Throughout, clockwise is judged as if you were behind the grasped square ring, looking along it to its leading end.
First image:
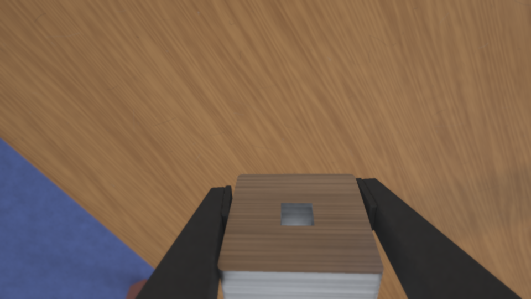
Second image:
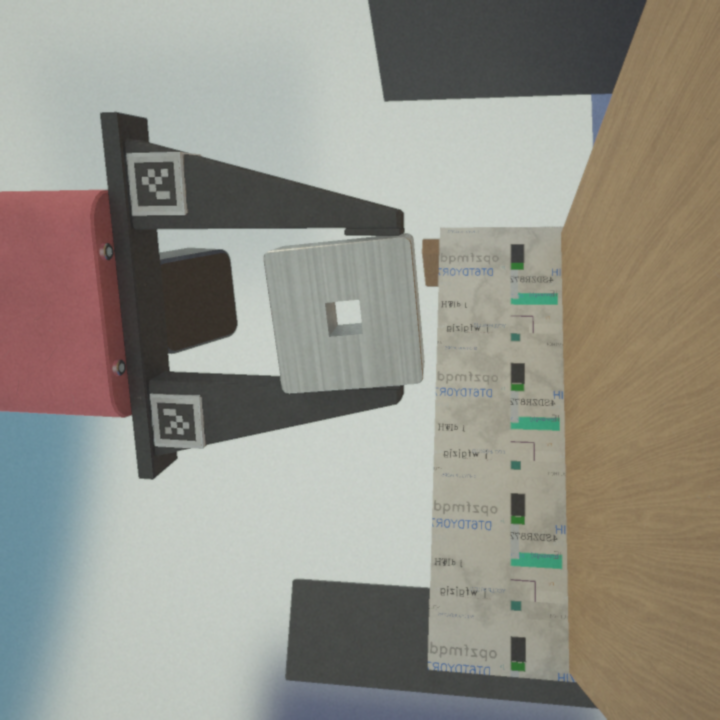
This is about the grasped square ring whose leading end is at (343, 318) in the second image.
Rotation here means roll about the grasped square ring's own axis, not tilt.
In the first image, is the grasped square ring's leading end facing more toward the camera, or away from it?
Away

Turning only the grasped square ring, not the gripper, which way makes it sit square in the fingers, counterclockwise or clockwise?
Counterclockwise
